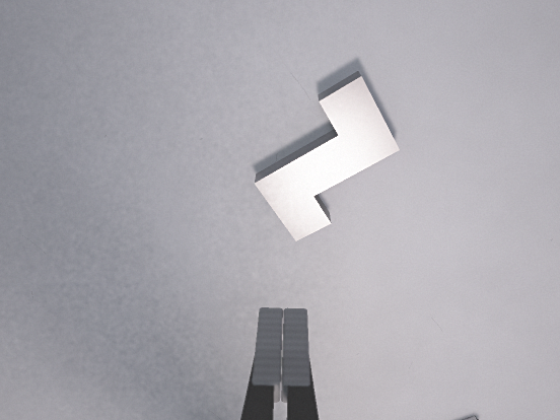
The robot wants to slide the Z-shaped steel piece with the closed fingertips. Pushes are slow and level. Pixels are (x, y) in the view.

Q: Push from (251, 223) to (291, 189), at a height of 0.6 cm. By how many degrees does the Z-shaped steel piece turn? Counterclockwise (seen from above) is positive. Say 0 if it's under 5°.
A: 0
